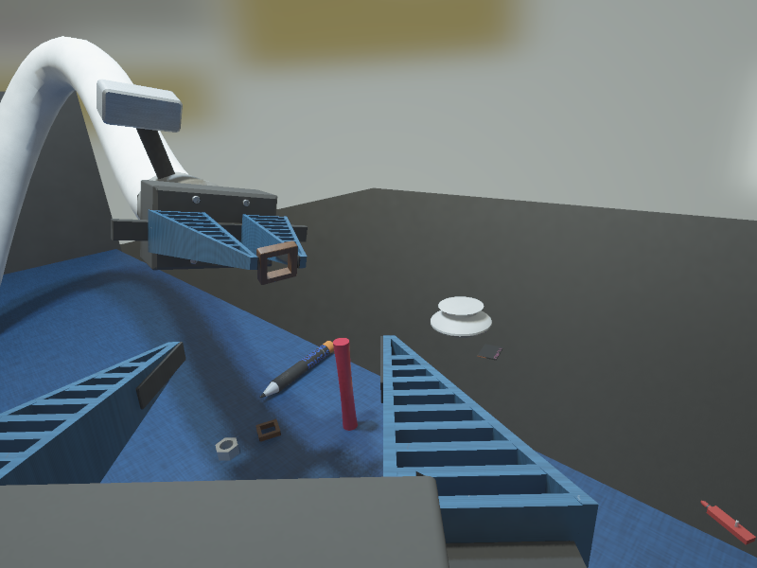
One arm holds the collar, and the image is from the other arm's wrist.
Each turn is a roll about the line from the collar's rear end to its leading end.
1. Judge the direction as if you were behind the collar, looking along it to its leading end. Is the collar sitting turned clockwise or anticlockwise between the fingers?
Clockwise

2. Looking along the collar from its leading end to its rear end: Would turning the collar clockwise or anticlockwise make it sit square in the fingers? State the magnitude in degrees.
14.3° clockwise

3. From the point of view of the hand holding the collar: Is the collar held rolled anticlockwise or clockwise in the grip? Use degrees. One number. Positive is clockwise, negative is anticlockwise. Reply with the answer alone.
14.3
